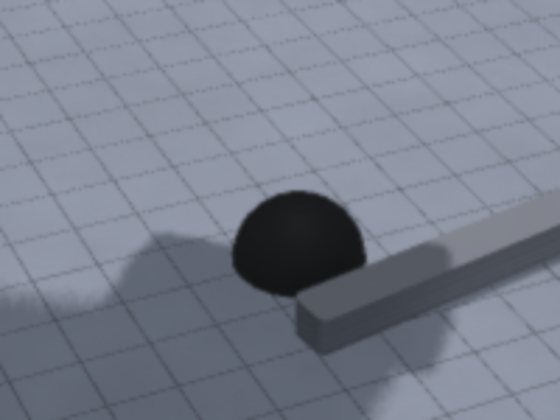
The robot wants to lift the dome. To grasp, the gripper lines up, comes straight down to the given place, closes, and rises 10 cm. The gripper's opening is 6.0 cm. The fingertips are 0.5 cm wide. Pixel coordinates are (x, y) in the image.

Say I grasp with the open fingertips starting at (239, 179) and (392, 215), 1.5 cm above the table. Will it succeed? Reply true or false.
false
